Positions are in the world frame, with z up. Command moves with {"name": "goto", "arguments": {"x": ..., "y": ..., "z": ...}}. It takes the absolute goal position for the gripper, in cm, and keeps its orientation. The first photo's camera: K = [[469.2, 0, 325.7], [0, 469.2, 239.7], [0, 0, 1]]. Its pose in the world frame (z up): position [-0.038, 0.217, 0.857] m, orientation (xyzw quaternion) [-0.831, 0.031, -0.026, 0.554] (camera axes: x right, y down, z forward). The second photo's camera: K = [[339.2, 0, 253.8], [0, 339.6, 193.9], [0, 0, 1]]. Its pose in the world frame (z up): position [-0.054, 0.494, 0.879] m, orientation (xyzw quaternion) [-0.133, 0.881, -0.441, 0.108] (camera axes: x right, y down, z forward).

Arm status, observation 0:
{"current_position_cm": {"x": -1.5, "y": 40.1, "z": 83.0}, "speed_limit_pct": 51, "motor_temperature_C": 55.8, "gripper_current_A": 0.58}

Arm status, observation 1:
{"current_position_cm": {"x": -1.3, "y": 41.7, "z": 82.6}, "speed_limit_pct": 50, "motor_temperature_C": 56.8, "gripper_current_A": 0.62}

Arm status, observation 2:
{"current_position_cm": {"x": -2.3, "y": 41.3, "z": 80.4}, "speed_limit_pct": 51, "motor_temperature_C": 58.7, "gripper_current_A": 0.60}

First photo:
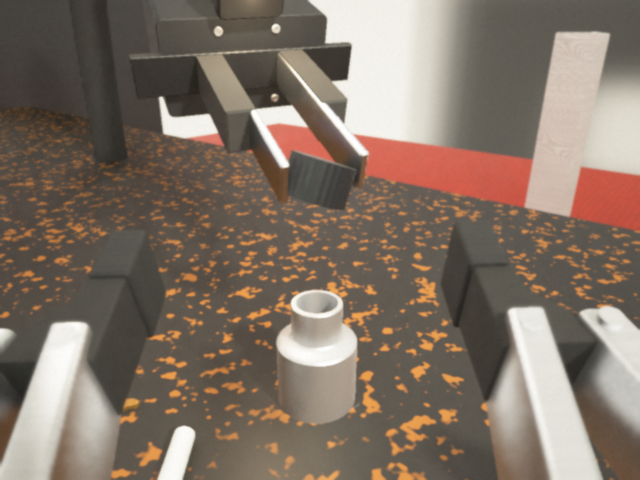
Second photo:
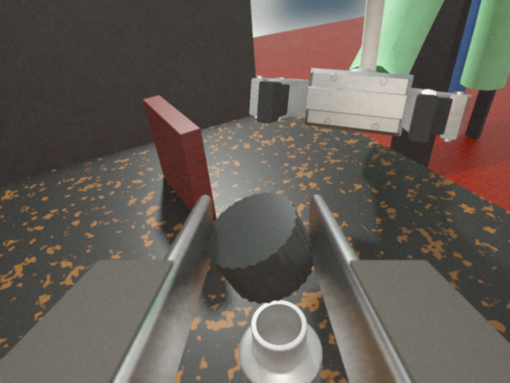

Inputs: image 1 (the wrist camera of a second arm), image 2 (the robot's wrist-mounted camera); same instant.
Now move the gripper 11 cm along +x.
{"name": "goto", "arguments": {"x": 8.7, "y": 41.3, "z": 80.4}}
